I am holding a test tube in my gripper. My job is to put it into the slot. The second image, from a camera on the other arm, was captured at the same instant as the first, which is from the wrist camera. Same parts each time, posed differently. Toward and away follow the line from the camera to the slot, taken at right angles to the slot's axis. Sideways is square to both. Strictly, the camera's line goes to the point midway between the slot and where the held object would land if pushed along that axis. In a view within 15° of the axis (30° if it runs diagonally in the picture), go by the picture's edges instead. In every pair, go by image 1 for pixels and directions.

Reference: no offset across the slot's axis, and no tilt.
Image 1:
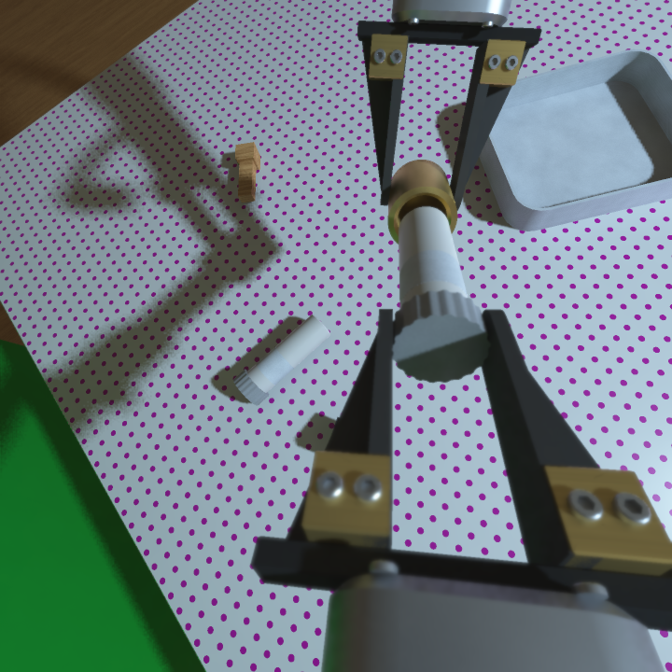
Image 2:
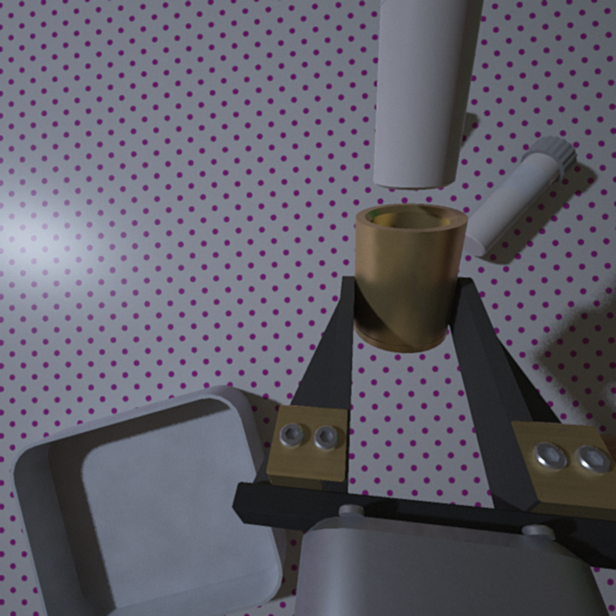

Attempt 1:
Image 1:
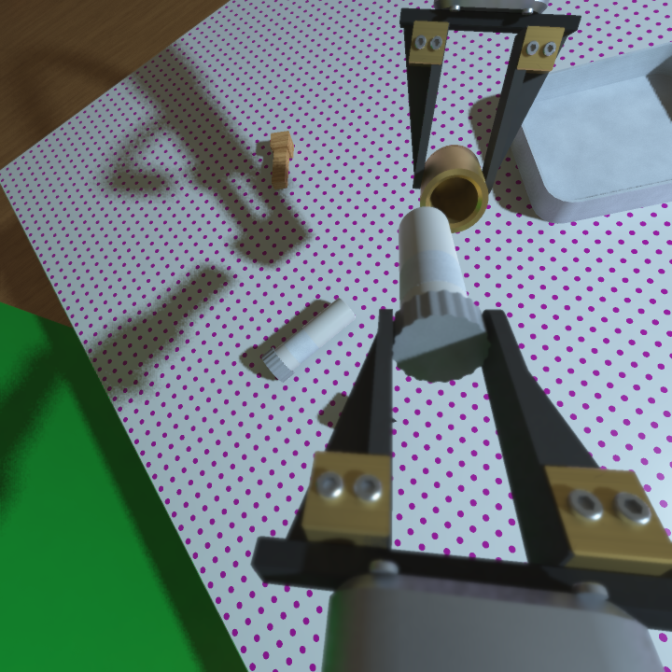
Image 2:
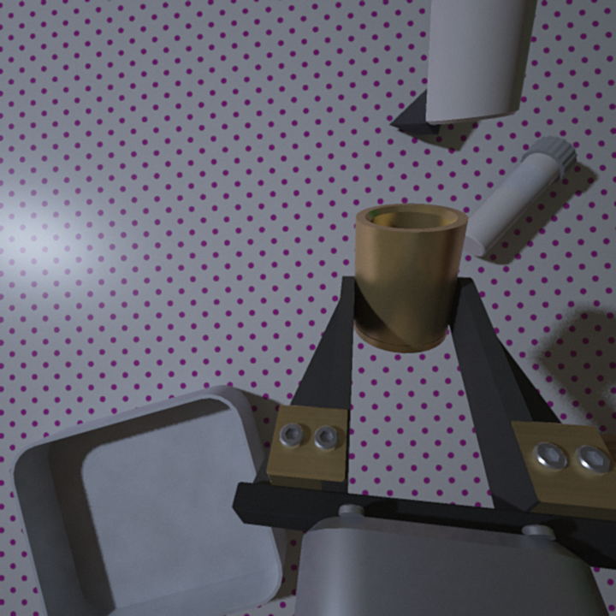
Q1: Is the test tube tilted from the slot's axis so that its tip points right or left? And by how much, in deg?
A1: left, 3.8 degrees

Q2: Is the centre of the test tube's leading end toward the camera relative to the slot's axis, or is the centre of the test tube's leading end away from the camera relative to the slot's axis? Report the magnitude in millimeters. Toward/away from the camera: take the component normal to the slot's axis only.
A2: 0 mm
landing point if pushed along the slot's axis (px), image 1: [423, 207]
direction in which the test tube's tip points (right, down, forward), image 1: [0.12, -0.67, 0.74]

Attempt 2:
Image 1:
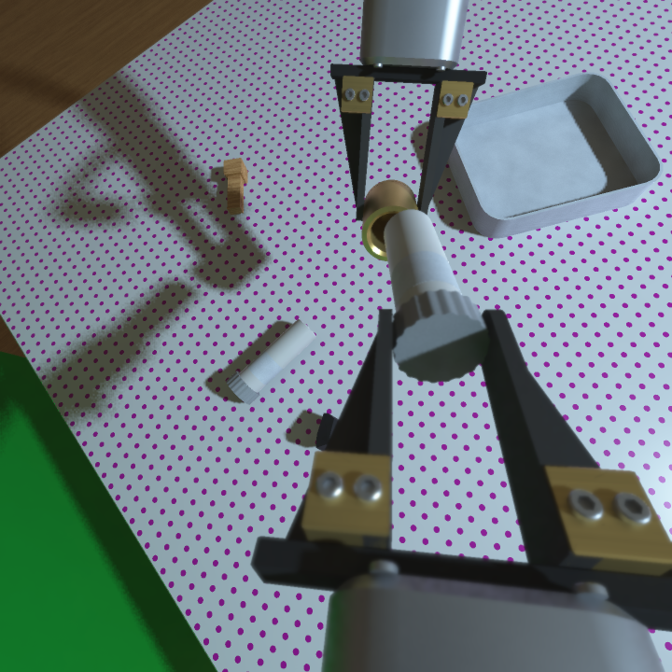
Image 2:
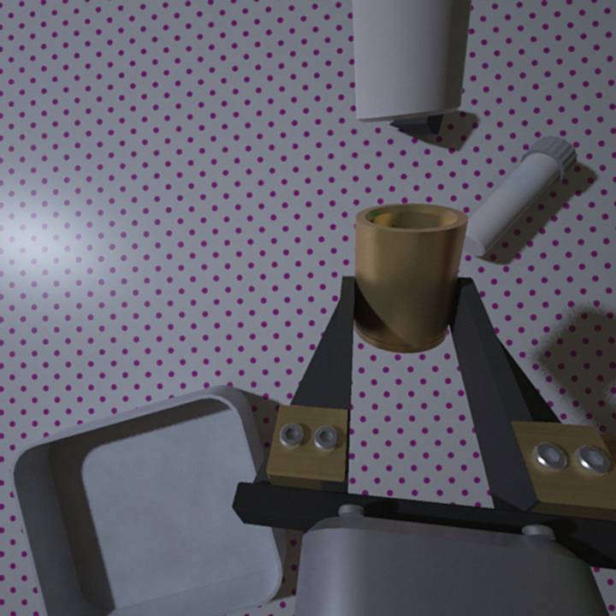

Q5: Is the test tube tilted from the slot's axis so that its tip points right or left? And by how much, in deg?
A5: left, 3.3 degrees

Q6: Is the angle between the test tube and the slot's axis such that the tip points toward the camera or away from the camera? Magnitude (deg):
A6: away, 0.2 degrees

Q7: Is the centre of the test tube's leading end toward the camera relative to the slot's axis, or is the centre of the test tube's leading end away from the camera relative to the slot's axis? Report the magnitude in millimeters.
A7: toward, 14 mm
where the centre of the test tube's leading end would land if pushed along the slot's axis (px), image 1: [404, 209]
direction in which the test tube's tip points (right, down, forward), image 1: [0.03, -0.65, 0.76]

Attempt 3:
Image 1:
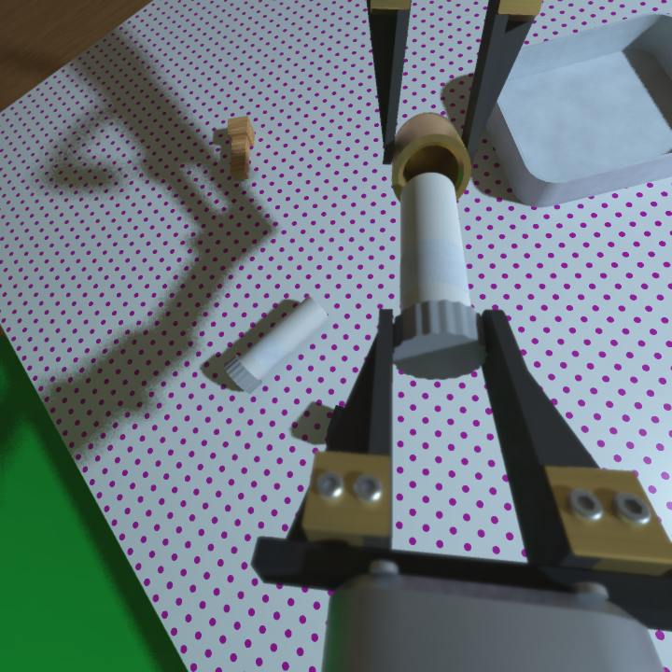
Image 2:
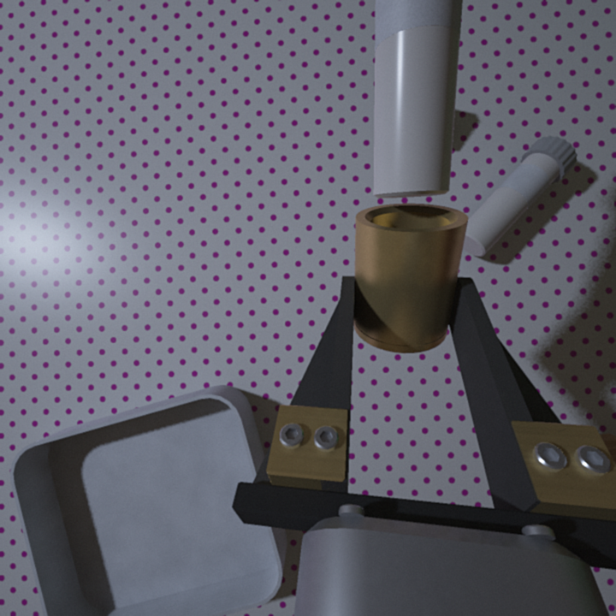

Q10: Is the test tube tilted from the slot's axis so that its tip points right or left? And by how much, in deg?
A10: right, 3.9 degrees

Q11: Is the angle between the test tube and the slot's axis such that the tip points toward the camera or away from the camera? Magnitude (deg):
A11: toward, 13.5 degrees

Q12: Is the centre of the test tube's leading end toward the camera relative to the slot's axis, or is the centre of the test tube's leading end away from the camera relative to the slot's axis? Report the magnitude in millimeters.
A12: away, 7 mm
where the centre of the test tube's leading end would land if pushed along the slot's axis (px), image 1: [426, 192]
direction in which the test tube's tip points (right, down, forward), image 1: [0.10, -0.83, 0.55]
